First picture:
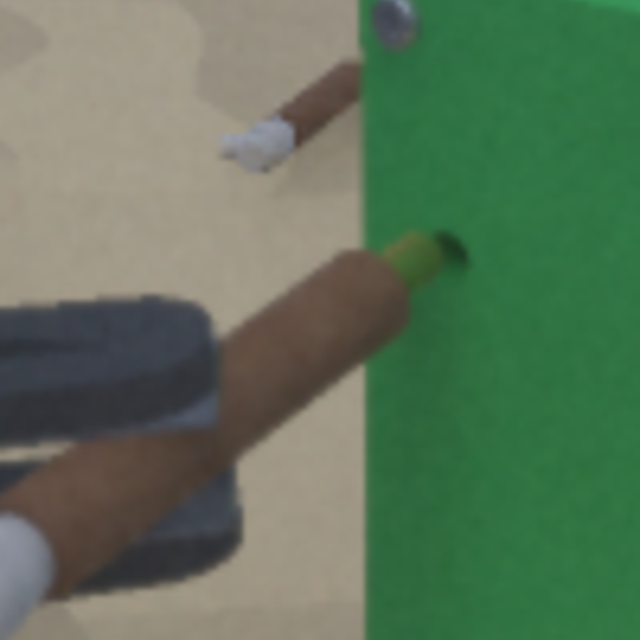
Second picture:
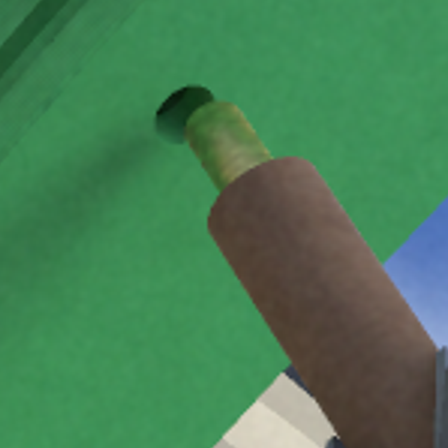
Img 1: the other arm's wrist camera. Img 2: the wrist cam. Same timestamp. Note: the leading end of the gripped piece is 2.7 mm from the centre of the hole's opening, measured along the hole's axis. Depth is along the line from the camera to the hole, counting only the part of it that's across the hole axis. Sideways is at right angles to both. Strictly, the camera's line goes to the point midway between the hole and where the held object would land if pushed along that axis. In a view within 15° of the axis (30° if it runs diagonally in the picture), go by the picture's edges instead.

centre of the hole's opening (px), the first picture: [447, 258]

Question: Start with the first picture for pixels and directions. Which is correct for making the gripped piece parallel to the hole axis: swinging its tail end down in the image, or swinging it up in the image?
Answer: up

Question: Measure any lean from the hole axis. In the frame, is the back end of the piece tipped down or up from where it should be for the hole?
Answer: down

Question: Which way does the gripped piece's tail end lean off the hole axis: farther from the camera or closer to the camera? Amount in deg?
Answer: 2.5° closer
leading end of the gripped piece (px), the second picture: [209, 120]
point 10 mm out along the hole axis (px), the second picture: [249, 185]
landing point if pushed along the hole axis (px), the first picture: [444, 245]
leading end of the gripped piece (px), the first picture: [424, 253]

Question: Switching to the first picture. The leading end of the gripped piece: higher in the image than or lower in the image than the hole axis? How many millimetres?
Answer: 1.2 mm higher

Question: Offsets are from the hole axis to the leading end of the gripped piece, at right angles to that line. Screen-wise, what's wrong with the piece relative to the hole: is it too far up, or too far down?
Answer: It's too far up on the screen.
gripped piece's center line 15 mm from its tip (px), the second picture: [303, 264]
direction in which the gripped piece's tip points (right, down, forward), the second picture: [-0.52, -0.78, 0.35]
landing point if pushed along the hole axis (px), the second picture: [192, 102]
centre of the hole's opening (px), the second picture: [185, 115]

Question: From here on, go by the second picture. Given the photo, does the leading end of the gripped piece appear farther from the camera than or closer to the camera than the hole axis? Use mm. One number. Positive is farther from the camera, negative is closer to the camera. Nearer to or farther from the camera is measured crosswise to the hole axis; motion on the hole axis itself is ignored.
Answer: -0.5
